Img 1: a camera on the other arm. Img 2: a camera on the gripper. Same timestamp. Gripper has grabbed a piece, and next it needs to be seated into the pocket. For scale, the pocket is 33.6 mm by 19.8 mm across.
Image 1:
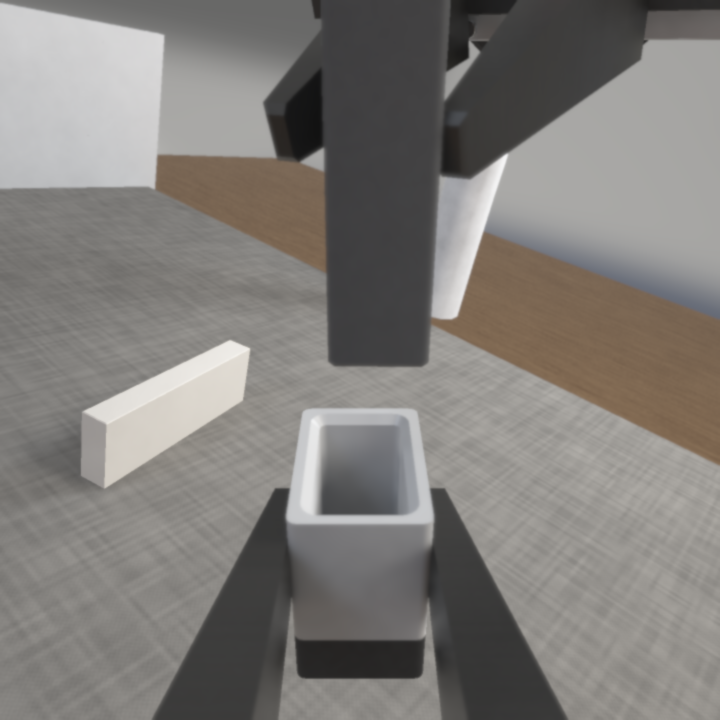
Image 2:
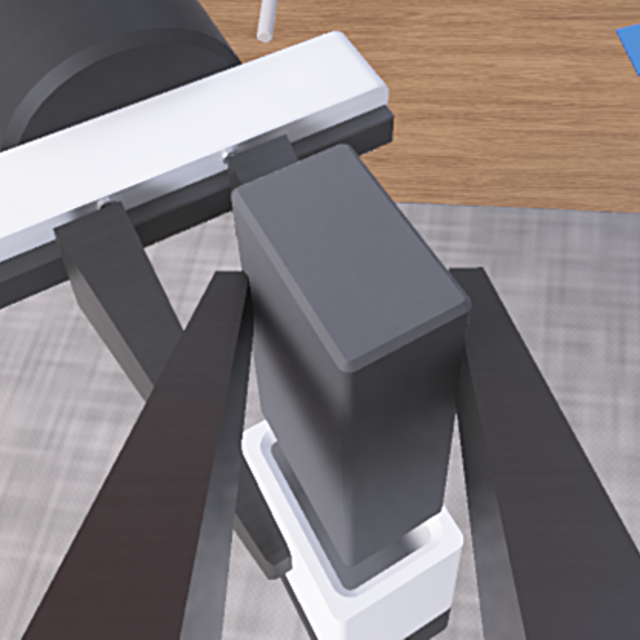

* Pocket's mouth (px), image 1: (360, 458)
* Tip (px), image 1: (376, 333)
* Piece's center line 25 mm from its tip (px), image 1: (378, 215)
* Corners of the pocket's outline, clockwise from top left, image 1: (319, 418), (400, 418), (410, 508), (309, 508)
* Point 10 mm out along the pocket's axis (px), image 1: (360, 419)
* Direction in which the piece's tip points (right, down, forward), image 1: [0.00, 0.90, 0.44]
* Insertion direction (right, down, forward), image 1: [0.00, 0.89, 0.45]
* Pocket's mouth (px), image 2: (348, 486)
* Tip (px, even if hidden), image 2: (348, 458)
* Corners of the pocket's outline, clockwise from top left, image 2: (266, 441), (349, 396), (436, 534), (346, 590)
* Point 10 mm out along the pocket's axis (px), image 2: (348, 463)
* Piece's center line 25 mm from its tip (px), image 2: (347, 384)
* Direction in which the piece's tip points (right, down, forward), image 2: [-0.02, 0.73, 0.69]
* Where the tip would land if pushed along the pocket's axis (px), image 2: (349, 524)
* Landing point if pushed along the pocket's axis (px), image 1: (375, 441)
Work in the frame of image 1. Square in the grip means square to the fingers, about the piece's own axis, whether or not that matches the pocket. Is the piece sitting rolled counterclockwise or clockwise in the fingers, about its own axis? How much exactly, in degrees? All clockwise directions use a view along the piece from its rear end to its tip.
29° counterclockwise
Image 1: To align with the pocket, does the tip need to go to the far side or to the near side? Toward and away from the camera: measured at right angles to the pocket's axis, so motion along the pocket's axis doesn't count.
Near side
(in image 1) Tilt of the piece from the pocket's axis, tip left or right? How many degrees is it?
0°
